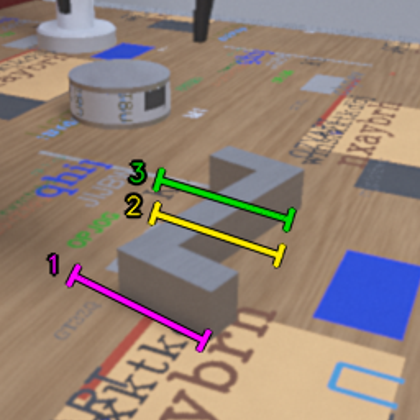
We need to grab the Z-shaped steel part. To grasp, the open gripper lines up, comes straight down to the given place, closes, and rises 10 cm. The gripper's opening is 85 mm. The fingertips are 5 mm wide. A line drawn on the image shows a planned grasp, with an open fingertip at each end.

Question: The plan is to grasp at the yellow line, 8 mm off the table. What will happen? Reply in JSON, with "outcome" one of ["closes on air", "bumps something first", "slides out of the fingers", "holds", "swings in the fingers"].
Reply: {"outcome": "holds"}
